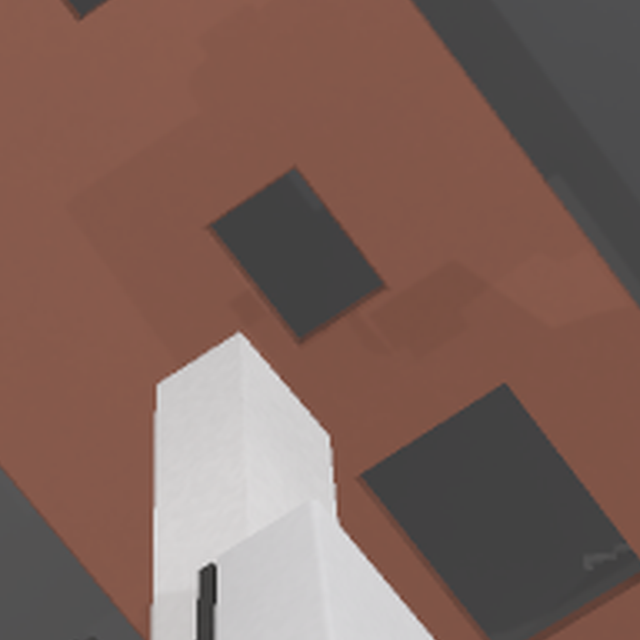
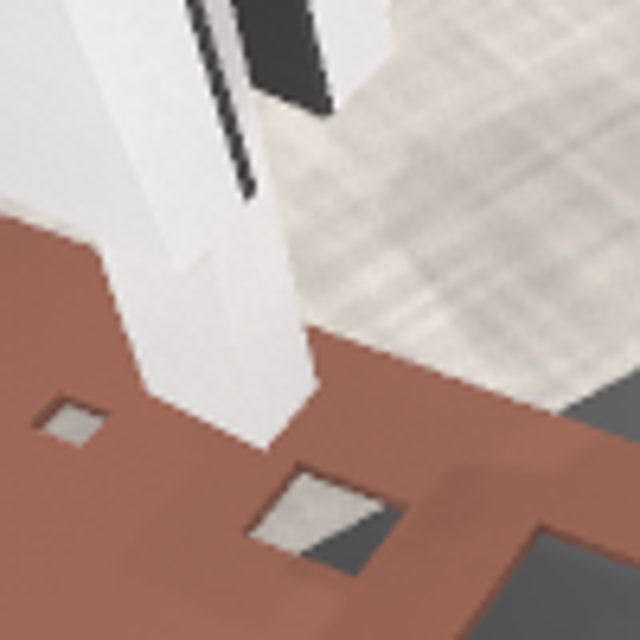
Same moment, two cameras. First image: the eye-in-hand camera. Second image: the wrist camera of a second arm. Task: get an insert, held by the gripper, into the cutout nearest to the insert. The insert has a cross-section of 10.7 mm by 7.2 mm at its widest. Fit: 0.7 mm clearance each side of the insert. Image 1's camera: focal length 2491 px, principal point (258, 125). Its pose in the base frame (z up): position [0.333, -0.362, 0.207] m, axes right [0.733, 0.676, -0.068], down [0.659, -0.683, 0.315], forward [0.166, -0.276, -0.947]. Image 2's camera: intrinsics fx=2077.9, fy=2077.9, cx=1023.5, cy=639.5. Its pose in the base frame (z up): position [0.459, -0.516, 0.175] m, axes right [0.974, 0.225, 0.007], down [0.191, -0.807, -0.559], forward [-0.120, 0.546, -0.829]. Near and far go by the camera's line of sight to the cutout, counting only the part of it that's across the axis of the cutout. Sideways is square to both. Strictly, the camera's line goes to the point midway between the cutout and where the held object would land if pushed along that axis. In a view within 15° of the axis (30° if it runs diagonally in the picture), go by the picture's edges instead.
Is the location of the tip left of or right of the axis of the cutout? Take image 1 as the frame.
Left

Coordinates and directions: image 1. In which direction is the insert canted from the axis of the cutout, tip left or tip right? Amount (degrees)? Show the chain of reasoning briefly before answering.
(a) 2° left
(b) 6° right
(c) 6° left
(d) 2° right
Tip at (243, 410)
10 mm back along its center line: (246, 493)
If it were straight, that would be at (232, 475)
The difference has a component of 17.3 px right
At about 15.16 px/mm, that's 17.3 / 15.16 = 1.1 mm
Its back end leans asin(1.1 / 10) = 6° that way, so its tip points left
Final answer: c

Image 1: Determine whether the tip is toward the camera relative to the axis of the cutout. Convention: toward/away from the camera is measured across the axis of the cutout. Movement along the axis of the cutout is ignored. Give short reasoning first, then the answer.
Image 1: tip at (243, 410), cutout at (296, 259)
Image 2: tip at (233, 389), cutout at (325, 517)
Let g be the gap along the axis, d the offset away from image 1's camera, and s the offset to the right in image 1
s ≈ -2.1 mm
In image 1 it looks 11.0 mm out along the axis: 0.37 g + 0.93 d + 0.01 s = 11.0
In image 2 it looks 12.0 mm out along the axis: 0.65 g - 0.75 d - 0.09 s = 12.0
Solving: g = 21.8 mm, d = 3.2 mm
Final answer: No

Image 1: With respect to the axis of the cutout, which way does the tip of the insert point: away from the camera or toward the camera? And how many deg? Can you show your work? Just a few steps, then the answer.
If it were straight, the insert would be seen about 25° from end-on
It's seen about 33° from end-on
Its back end leans 33 - 25 = 8° away from the camera, so its tip points toward the camera
Final answer: Toward, 8°

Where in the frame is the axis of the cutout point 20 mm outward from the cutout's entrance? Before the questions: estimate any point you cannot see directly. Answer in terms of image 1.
(281, 364)

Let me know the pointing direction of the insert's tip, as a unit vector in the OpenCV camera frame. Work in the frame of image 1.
[-0.03, -0.44, 0.90]

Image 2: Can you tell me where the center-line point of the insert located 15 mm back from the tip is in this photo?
(198, 268)

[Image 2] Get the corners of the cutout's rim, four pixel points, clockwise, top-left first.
(296, 461), (409, 504), (355, 575), (240, 530)

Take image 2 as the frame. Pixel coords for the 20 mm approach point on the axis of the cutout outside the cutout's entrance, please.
(258, 368)

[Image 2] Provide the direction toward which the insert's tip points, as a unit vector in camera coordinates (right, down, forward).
[-0.16, 0.49, 0.86]

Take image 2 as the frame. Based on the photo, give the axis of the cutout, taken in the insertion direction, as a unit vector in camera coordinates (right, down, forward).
[-0.01, 0.56, 0.83]

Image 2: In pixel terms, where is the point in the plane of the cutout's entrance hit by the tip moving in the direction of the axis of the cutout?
(308, 551)

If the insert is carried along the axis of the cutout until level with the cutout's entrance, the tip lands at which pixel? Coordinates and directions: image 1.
(264, 293)

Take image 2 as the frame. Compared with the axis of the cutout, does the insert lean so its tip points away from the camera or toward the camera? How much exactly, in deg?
Away, 8°

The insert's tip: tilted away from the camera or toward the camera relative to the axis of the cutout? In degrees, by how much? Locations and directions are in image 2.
Away, 8°
